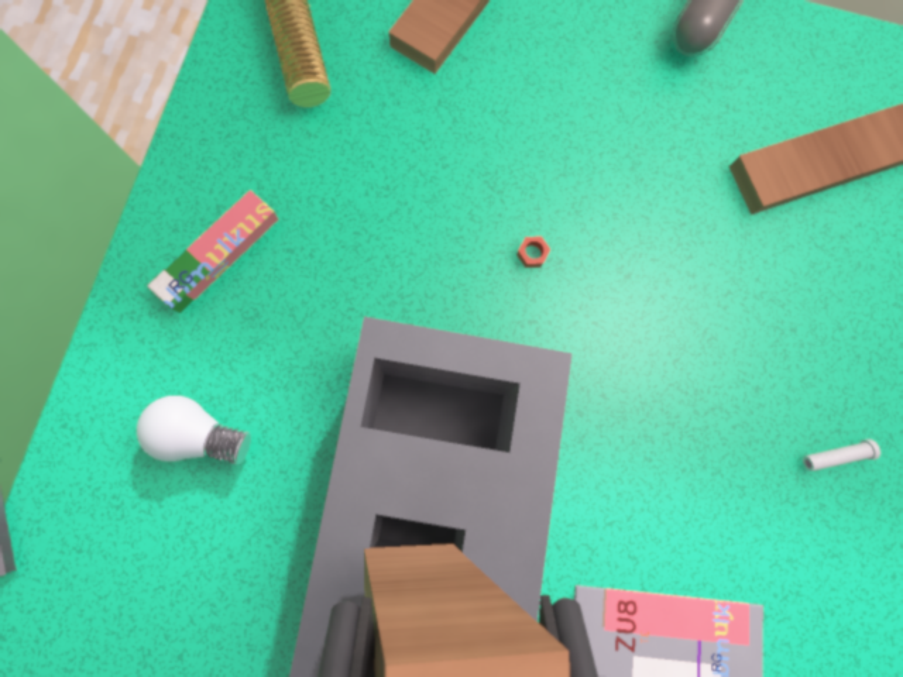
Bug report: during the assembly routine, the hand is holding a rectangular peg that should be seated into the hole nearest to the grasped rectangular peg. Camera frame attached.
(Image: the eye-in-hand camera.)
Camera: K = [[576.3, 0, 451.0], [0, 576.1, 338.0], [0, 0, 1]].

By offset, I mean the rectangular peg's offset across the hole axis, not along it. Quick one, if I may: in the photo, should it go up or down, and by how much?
Up, 3 mm

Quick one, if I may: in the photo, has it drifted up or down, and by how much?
Down, 3 mm

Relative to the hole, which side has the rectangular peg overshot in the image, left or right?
Left

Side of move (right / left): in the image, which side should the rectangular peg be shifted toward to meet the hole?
Right

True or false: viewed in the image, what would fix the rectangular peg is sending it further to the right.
True

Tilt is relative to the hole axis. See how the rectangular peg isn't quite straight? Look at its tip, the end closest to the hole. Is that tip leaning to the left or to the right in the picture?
Left

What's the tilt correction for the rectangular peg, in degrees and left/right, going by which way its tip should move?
8.0° right

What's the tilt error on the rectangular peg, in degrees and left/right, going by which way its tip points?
8.0° left

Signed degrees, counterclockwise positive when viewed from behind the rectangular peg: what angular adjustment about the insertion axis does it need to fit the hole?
-10.6

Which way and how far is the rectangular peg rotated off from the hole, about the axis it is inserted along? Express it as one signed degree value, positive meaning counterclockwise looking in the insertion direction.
+10.6°
